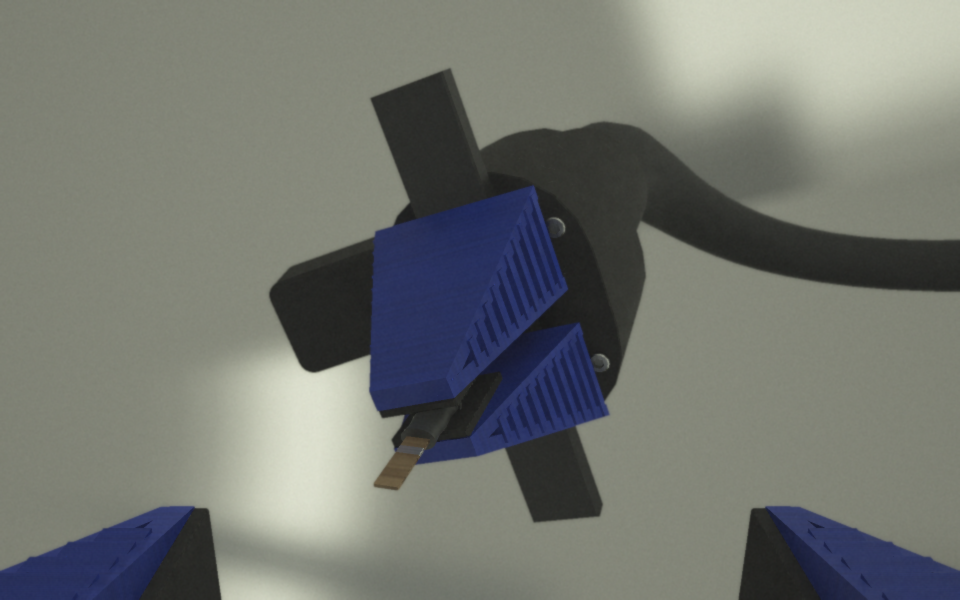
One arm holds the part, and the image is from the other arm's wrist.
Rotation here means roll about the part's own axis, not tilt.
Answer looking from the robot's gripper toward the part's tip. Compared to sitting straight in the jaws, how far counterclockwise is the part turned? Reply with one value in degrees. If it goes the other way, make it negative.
17
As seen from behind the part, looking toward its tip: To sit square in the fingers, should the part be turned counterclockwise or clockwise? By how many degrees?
17 degrees clockwise
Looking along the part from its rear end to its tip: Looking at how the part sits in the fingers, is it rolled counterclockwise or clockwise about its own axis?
counterclockwise
